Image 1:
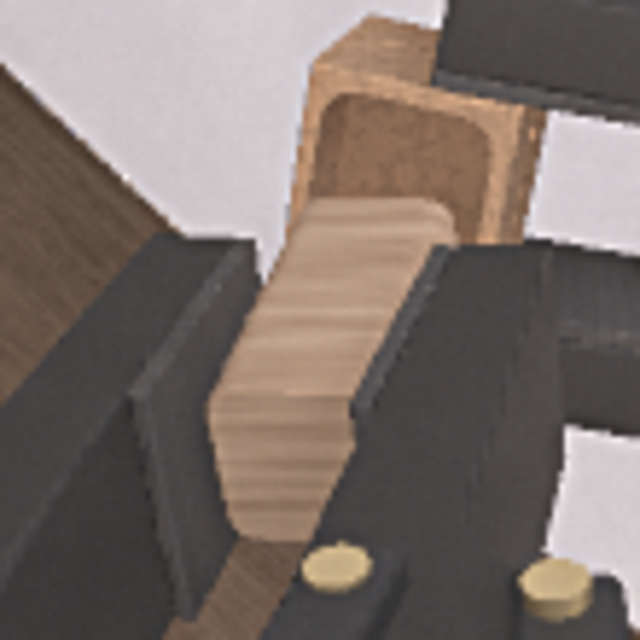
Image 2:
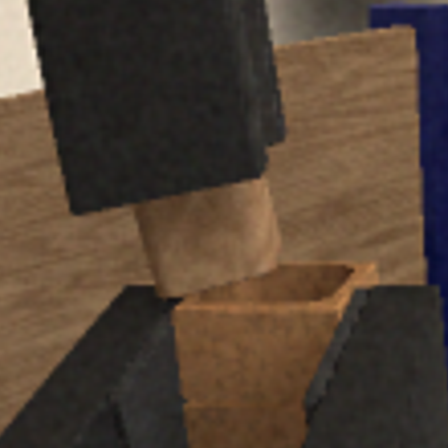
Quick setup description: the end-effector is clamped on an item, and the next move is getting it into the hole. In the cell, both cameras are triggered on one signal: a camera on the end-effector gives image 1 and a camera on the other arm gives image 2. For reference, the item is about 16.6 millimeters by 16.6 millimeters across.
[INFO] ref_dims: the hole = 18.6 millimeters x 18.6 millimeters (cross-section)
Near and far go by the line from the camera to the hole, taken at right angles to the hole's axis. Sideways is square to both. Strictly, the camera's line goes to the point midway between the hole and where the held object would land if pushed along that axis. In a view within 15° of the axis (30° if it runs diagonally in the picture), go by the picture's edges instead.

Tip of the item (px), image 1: (380, 268)
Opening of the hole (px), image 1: (396, 190)
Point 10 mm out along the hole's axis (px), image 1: (371, 221)
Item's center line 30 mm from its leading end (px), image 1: (314, 440)
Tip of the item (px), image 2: (222, 270)
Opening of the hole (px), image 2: (278, 282)
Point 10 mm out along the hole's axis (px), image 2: (273, 210)
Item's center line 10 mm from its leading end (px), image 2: (202, 200)
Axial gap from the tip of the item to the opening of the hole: 1.8 mm
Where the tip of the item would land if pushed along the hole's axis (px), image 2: (223, 283)
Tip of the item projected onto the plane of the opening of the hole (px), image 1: (385, 262)
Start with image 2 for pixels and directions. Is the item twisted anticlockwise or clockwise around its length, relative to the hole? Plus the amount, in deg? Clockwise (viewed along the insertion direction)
Anticlockwise, 12 degrees
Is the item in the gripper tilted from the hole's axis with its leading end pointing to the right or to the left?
Right
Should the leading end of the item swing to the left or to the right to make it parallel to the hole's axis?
Left
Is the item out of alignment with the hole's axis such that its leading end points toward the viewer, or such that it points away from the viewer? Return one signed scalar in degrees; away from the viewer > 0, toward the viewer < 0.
1
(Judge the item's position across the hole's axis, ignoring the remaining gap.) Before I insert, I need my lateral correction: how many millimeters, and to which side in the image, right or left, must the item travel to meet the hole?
7.5 mm, right
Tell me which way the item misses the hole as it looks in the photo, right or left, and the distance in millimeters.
Left, 7.5 millimeters
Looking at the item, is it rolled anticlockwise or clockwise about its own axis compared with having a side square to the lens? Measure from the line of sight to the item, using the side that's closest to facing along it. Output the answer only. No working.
Clockwise
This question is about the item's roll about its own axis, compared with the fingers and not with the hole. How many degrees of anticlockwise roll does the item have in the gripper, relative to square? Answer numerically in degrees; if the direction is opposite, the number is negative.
0
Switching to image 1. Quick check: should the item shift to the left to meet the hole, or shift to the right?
It should shift to the right.
